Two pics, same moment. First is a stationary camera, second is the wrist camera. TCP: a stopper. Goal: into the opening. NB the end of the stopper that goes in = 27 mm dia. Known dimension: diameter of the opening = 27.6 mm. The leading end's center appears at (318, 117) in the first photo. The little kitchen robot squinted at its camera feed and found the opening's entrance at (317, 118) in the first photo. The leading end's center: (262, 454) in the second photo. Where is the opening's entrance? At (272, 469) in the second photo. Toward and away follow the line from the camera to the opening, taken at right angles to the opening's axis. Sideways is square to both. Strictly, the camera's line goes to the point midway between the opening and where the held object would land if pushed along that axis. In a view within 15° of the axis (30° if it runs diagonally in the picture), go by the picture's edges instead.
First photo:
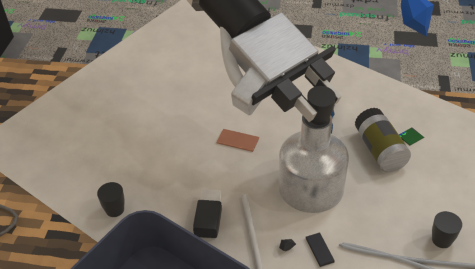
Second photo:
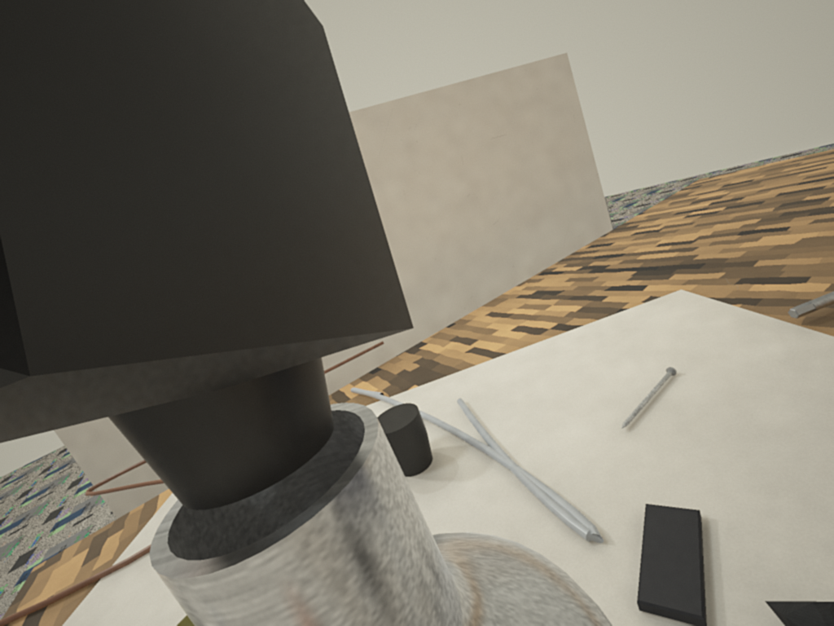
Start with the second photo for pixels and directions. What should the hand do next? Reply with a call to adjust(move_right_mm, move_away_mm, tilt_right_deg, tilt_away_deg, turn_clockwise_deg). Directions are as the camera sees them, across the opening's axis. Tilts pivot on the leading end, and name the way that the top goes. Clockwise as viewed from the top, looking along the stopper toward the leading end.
adjust(0.2, -1.8, -5, -1, 0)
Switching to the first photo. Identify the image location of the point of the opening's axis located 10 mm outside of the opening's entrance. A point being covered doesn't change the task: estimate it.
(317, 111)
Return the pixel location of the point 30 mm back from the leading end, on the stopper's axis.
(321, 97)
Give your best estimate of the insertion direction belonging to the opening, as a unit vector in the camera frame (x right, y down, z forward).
[0.03, 0.70, 0.71]
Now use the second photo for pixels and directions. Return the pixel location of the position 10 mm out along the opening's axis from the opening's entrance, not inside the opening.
(238, 409)
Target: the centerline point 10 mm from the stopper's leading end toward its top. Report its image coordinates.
(233, 391)
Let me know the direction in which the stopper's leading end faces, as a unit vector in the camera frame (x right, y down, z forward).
[0.31, 0.93, 0.19]
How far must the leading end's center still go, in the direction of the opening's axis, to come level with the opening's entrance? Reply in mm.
2.0 mm
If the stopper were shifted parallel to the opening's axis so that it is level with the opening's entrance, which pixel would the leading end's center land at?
(268, 466)
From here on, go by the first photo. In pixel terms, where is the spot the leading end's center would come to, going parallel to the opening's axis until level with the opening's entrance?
(318, 118)
